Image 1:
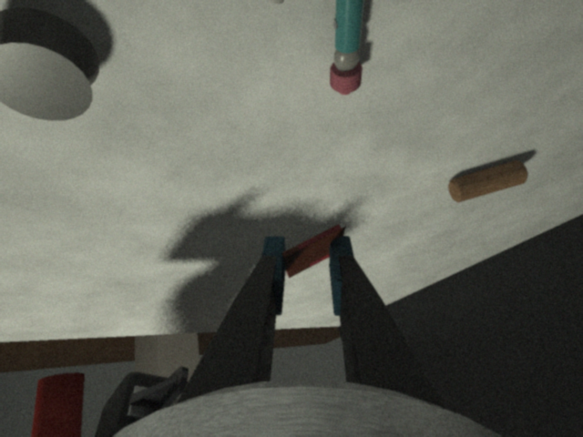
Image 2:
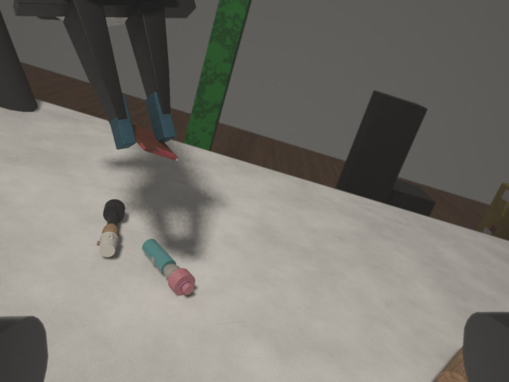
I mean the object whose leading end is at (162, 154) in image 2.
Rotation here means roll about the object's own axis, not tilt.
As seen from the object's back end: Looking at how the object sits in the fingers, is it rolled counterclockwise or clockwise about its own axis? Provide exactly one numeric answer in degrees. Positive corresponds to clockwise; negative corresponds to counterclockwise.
-28
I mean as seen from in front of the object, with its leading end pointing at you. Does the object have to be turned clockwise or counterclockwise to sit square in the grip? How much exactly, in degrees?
Counterclockwise, 28 degrees
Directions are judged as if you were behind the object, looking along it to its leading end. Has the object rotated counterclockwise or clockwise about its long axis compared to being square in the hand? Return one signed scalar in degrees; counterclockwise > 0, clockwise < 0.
+28
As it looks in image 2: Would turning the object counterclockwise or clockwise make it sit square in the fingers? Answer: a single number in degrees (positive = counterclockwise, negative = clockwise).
+28
